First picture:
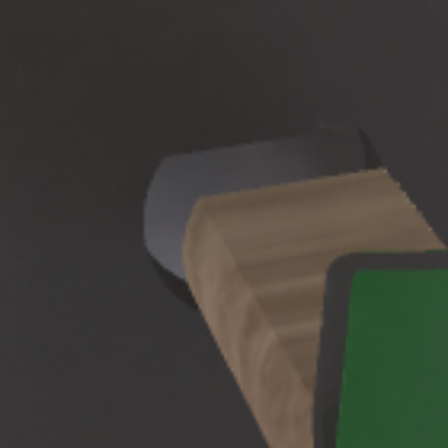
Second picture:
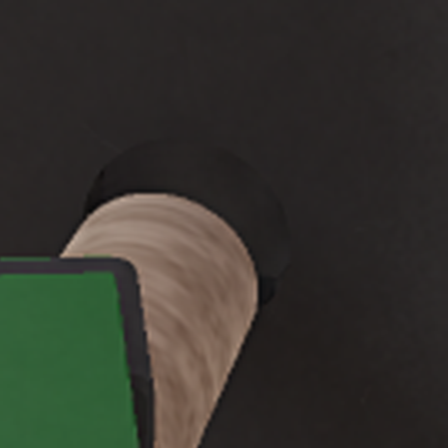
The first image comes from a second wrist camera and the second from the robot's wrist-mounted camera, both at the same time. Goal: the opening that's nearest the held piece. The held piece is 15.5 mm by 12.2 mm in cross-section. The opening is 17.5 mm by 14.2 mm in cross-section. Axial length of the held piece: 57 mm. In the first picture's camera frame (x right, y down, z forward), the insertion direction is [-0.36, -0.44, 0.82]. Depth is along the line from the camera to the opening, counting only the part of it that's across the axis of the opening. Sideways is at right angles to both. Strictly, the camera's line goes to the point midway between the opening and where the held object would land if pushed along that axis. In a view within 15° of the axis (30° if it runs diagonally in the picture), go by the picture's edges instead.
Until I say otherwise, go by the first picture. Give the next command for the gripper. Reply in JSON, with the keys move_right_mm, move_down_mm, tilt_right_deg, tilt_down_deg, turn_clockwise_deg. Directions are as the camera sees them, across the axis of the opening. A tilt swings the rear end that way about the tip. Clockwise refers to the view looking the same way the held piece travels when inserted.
{"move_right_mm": -0.3, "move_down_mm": 0.8, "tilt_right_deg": 0, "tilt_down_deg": 0, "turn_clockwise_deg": 0}
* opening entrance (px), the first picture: (267, 212)
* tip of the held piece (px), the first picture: (296, 242)
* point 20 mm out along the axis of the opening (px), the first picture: (350, 345)
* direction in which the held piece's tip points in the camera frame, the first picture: [-0.36, -0.44, 0.82]
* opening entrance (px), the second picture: (185, 236)
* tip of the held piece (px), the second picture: (161, 282)
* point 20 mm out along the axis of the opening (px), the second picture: (119, 356)
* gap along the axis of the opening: 6.7 mm
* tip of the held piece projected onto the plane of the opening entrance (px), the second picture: (181, 245)
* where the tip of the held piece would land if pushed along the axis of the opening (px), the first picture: (271, 201)
